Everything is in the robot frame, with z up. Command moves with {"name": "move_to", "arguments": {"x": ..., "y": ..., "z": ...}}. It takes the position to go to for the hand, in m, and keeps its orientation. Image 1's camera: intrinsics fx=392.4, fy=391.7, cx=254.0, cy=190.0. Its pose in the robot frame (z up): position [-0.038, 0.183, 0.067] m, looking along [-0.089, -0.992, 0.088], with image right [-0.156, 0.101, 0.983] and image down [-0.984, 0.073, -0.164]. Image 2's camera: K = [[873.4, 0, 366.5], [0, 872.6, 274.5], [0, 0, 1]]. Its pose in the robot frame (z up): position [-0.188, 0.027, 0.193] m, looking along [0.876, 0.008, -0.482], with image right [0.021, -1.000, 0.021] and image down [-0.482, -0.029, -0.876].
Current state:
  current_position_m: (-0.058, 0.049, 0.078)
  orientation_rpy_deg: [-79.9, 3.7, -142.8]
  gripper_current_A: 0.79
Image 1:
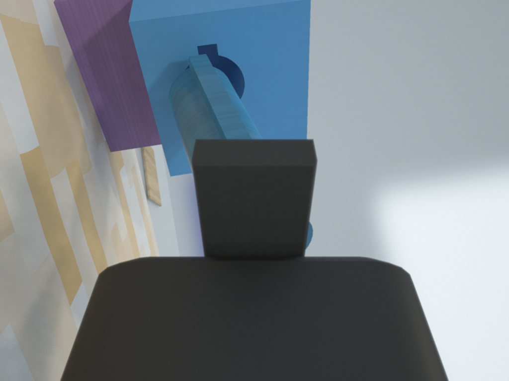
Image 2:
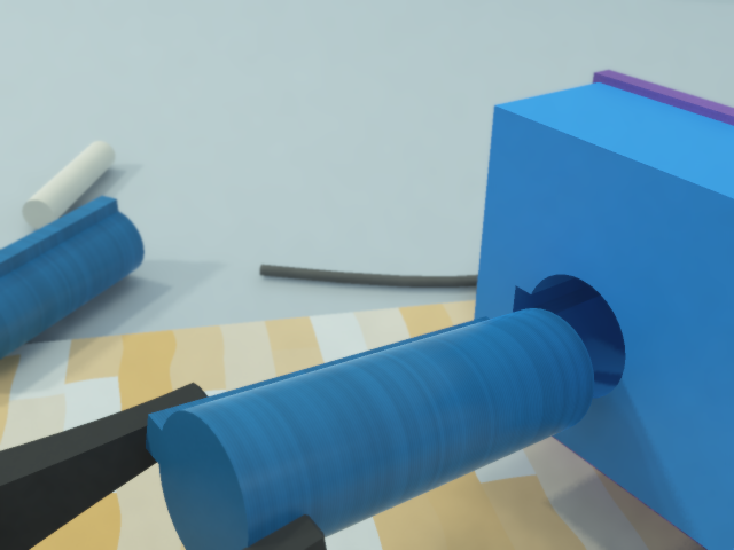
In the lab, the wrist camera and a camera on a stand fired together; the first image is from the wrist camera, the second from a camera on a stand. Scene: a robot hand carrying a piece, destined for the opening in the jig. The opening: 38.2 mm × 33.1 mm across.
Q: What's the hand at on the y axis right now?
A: 0.049

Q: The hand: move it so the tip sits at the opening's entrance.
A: {"name": "move_to", "arguments": {"x": -0.053, "y": 0.041, "z": 0.085}}

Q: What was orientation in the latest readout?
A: [-79.9, 3.7, -142.8]
